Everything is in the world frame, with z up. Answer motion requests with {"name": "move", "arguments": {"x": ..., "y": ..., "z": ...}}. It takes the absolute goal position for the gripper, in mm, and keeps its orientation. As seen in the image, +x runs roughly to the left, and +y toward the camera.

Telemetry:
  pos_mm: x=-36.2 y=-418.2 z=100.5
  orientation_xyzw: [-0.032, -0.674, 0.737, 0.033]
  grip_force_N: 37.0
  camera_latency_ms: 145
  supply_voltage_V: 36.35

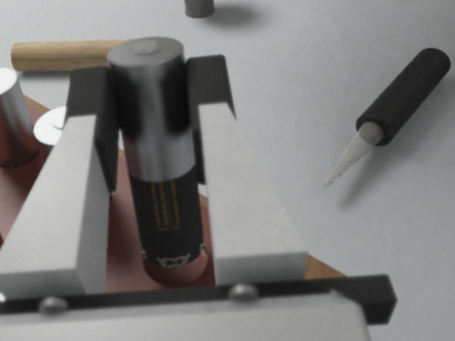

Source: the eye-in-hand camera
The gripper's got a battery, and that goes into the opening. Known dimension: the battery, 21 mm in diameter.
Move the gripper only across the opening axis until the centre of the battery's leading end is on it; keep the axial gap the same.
{"name": "move", "arguments": {"x": -36.1, "y": -417.7, "z": 100.5}}
